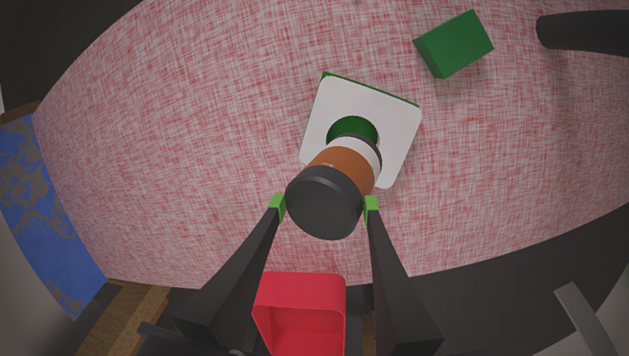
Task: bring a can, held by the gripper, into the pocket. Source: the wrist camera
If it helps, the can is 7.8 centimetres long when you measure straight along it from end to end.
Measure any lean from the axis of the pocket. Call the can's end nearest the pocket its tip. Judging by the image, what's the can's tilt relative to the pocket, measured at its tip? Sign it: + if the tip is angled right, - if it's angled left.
21°
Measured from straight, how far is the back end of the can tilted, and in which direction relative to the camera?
4°, away from the camera
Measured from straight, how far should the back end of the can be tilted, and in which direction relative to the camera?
4°, toward the camera
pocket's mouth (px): (352, 142)
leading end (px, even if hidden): (354, 159)
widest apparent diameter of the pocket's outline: 54 px
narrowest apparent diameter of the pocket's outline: 52 px
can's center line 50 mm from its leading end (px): (333, 189)
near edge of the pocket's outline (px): (348, 115)
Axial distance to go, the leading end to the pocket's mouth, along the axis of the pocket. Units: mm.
Unclear from this far: roughly 44 to 72 mm. A closer look would settle it.
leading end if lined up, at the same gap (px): (355, 159)
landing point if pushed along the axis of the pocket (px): (351, 142)
